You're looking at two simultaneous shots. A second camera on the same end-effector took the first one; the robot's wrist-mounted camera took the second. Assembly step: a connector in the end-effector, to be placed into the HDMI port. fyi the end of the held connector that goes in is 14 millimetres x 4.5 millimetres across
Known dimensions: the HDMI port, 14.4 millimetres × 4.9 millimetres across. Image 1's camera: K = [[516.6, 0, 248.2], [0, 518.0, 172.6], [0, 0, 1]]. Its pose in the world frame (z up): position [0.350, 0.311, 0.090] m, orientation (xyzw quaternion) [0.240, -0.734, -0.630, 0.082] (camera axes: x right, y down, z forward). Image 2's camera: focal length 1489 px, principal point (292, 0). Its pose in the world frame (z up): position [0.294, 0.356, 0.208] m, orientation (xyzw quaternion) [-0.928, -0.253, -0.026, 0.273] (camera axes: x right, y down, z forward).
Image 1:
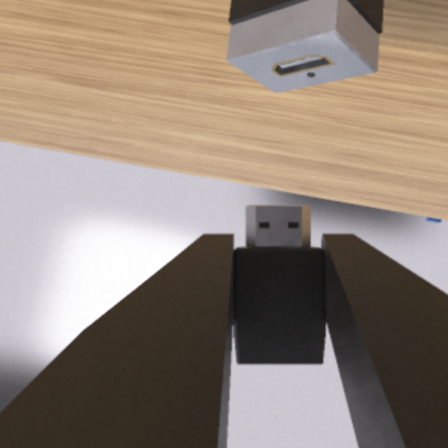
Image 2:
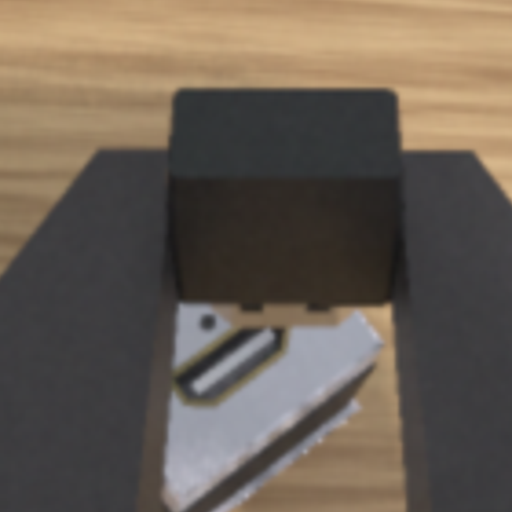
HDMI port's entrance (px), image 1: (299, 65)
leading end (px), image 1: (278, 205)
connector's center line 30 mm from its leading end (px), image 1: (278, 347)
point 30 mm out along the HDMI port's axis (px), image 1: (289, 186)
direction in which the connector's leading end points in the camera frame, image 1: [0.00, -0.99, 0.10]
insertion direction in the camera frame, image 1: [0.11, -0.96, 0.25]
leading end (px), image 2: (284, 305)
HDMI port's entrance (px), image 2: (234, 358)
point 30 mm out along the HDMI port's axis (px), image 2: (257, 288)
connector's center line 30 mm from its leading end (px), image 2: (285, 147)
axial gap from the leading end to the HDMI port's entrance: 35.2 mm
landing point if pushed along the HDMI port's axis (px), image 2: (252, 386)
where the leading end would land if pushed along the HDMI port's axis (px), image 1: (291, 58)

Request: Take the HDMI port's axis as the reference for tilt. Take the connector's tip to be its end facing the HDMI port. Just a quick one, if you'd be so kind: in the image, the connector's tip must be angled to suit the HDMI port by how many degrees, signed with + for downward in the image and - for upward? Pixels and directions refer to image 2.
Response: -9°

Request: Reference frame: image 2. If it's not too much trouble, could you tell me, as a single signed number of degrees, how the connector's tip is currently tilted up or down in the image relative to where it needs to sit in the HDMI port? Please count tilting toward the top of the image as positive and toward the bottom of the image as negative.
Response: -9°

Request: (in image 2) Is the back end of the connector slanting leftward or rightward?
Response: It slants leftward.

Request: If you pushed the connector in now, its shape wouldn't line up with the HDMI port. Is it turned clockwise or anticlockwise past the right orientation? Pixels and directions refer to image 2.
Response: It's turned clockwise past it.

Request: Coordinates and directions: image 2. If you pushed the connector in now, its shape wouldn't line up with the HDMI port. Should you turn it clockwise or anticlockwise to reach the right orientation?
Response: Turn it anticlockwise.

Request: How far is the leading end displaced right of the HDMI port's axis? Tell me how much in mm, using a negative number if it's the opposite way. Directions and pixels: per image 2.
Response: 2.2

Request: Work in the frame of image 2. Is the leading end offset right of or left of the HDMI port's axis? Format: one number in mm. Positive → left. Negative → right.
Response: -2.2

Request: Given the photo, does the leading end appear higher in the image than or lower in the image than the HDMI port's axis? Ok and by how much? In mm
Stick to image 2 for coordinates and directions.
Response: lower, 3.1 mm

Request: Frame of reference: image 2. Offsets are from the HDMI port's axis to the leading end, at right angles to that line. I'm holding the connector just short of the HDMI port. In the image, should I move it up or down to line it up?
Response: up
